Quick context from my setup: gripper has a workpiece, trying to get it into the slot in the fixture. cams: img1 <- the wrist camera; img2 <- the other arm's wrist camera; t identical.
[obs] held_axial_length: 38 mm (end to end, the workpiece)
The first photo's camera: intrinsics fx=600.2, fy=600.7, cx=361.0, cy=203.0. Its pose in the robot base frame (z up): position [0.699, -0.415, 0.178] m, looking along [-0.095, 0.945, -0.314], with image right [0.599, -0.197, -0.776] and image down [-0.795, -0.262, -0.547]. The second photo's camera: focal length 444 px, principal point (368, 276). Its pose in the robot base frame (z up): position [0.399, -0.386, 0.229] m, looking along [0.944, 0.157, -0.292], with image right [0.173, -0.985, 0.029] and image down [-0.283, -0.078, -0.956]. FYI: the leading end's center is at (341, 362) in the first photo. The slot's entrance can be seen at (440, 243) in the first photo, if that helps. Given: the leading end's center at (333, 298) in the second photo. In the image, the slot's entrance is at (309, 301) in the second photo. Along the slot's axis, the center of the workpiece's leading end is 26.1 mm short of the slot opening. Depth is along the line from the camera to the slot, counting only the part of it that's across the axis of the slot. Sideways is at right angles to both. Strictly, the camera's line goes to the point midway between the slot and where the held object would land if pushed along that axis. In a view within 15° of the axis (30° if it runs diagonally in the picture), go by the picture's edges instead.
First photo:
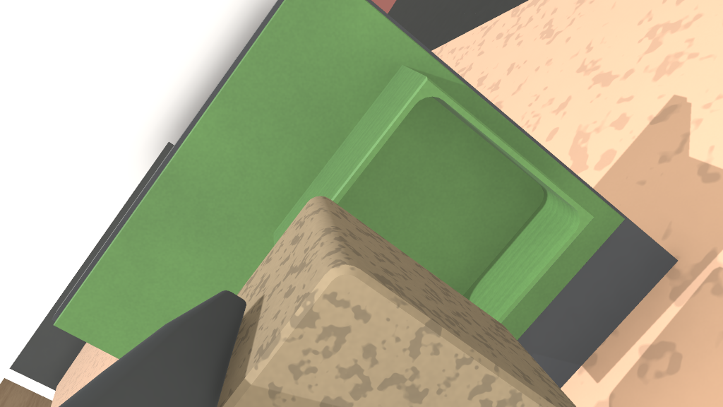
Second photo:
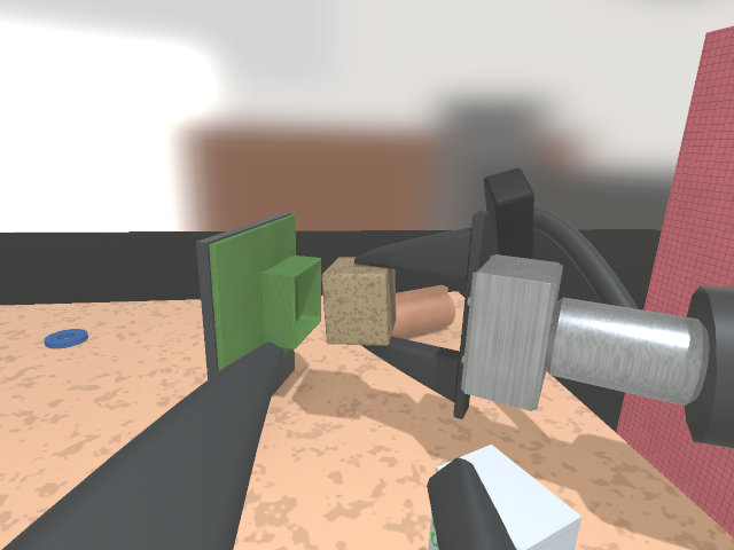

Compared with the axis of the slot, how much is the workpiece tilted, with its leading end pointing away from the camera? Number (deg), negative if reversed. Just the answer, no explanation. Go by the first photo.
6
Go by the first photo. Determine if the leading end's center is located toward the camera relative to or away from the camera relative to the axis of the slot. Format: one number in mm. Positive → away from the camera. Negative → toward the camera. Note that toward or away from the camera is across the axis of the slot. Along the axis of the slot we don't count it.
0.2
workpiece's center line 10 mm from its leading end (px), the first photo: (348, 390)
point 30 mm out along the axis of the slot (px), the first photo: (487, 309)
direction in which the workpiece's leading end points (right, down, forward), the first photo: [-0.14, -0.21, 0.97]
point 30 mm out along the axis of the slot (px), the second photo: (349, 305)
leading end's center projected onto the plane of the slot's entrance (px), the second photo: (295, 294)
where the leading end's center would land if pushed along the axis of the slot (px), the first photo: (327, 295)
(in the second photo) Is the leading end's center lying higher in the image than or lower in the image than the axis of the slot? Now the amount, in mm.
higher, 3.7 mm
